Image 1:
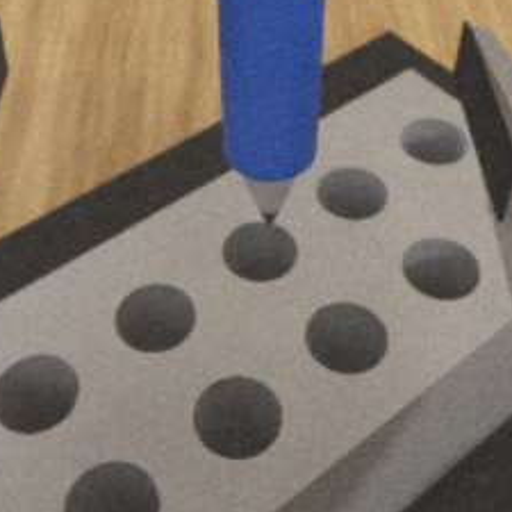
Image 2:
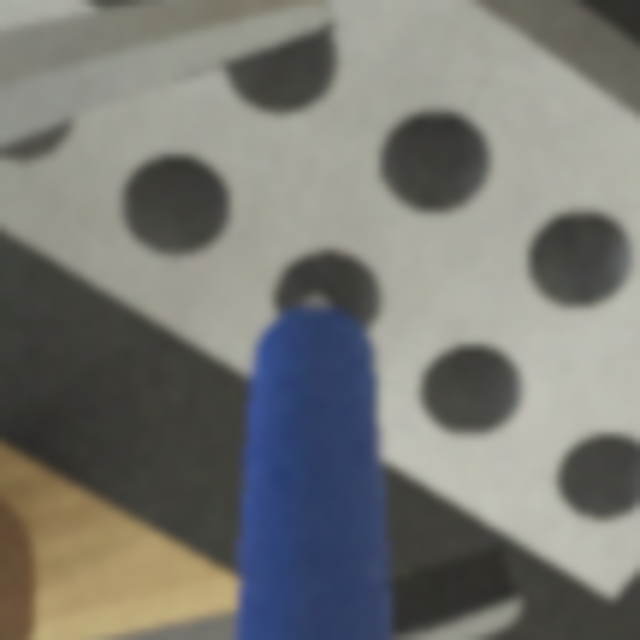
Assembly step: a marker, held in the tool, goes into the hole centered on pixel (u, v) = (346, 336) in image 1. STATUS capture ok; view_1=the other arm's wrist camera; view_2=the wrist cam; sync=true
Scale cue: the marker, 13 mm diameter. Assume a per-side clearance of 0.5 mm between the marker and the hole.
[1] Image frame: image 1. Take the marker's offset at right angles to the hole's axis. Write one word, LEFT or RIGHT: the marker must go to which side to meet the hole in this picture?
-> RIGHT
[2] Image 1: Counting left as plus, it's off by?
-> 13 mm
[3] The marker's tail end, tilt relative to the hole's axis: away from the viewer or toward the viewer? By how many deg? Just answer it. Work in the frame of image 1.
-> 1 degree toward
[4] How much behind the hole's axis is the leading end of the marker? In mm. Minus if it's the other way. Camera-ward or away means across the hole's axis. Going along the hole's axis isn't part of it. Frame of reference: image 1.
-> +1
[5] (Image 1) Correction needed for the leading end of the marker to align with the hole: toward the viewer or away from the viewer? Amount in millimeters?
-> 1 mm toward
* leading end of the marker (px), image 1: [269, 220]
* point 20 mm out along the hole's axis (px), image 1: [355, 262]
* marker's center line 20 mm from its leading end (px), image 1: [270, 124]
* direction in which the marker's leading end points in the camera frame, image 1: [0.02, 0.75, 0.66]
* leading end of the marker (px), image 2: [315, 298]
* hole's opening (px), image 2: [327, 299]
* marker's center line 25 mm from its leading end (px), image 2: [314, 403]
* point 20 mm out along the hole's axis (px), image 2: [330, 372]
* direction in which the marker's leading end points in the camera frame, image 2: [-0.01, -0.54, 0.84]
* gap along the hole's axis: 27 mm
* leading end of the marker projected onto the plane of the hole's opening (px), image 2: [313, 204]
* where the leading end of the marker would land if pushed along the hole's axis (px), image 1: [267, 326]
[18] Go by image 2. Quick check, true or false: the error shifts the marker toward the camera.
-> True
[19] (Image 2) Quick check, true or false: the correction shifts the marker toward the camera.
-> False
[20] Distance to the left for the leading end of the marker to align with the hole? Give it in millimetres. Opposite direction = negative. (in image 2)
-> -1
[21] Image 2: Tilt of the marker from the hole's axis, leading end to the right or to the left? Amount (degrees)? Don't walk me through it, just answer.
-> 1 degree right
